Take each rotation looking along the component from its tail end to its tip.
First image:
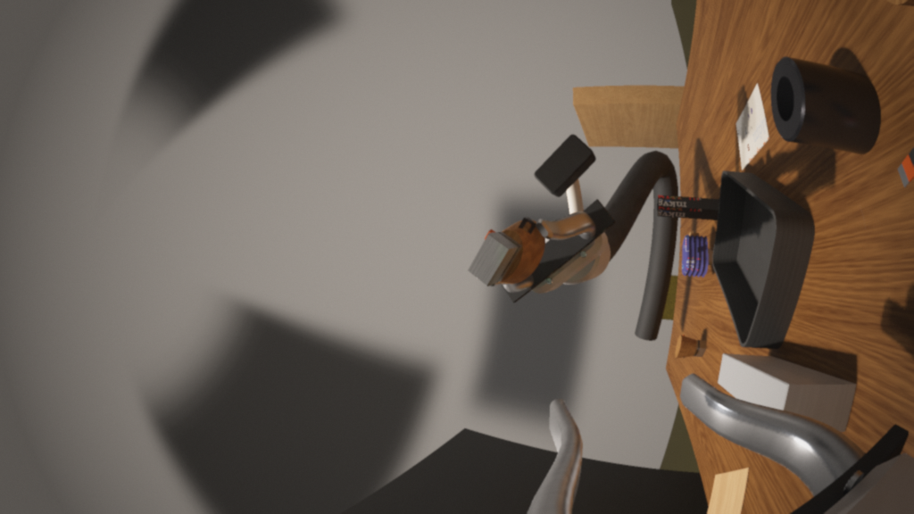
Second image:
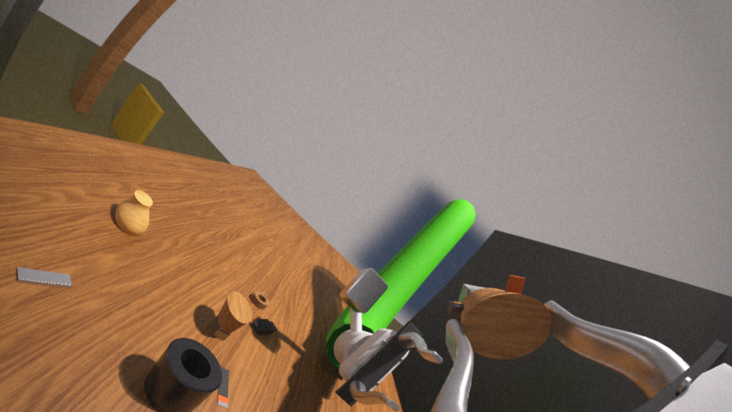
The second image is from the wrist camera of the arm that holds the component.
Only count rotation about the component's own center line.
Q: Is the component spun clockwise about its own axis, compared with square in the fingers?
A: yes
